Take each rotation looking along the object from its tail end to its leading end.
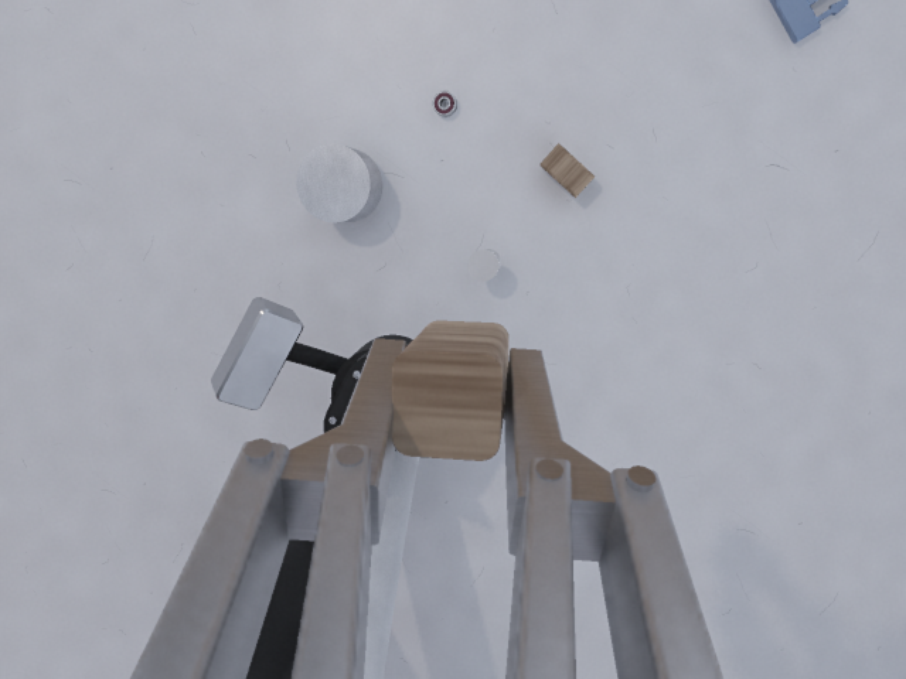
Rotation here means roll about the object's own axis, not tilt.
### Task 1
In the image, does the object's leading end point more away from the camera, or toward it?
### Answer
away
